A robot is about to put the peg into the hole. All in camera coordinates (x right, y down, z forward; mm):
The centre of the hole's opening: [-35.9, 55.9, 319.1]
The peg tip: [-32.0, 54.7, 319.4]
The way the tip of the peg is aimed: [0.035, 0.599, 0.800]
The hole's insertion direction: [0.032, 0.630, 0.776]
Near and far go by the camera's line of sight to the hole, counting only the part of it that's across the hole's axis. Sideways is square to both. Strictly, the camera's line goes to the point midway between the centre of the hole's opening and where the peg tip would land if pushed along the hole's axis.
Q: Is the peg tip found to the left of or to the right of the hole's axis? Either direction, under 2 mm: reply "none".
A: Right
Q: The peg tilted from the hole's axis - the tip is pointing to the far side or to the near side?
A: Far side
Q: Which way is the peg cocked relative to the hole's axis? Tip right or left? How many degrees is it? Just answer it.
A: 1 deg right
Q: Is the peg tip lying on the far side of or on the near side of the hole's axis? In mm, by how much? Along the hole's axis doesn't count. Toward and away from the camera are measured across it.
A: 0.1 mm to the far side
